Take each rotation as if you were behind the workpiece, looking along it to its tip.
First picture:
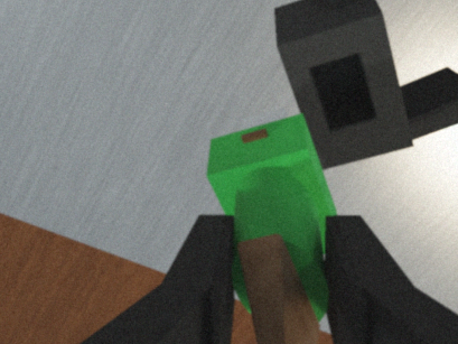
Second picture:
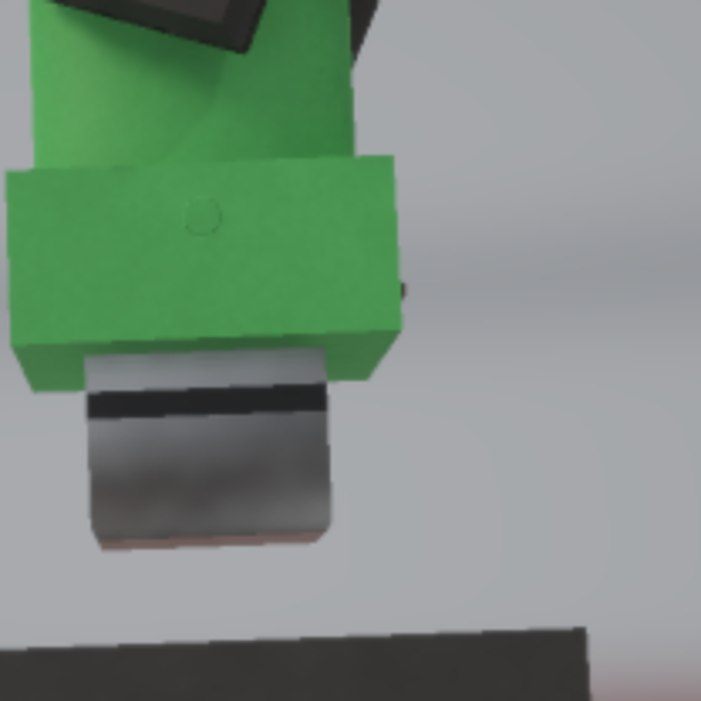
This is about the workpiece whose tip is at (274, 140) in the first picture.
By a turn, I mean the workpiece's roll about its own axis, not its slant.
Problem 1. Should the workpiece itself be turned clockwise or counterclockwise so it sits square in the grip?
Clockwise
